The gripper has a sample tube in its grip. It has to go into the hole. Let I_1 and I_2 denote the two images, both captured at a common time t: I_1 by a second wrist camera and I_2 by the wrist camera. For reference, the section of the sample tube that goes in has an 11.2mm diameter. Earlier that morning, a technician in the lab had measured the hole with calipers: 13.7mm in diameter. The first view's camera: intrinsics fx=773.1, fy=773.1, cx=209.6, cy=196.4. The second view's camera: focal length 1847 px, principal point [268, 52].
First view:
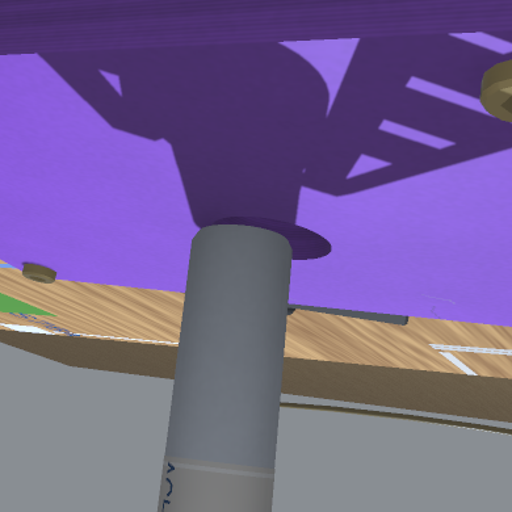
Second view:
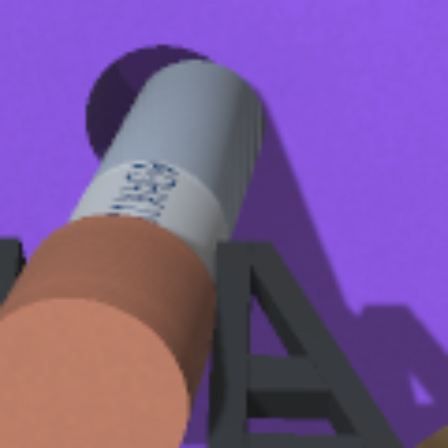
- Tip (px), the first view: [242, 238]
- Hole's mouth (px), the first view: [270, 239]
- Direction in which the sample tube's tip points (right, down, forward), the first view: [0.11, -0.94, 0.32]
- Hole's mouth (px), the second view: [165, 121]
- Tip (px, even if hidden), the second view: [200, 119]
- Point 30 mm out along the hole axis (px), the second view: [132, 274]
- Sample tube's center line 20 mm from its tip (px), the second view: [160, 212]
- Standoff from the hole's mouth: 0.6 mm
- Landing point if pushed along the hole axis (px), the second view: [201, 116]
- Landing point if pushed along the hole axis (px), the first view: [243, 232]

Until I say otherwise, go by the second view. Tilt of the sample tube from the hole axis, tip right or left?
Right

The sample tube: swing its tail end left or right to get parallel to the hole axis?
Right

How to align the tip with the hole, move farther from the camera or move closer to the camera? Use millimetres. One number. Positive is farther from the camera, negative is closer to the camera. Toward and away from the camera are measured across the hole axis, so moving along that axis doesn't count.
1.0

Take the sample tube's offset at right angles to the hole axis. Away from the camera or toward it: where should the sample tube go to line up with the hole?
Away from it

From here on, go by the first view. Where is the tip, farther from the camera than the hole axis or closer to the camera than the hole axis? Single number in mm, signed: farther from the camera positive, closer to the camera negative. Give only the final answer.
-0.4

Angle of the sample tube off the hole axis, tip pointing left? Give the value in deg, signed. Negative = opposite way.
5

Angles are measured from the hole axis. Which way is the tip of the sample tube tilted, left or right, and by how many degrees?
Left, 5 degrees
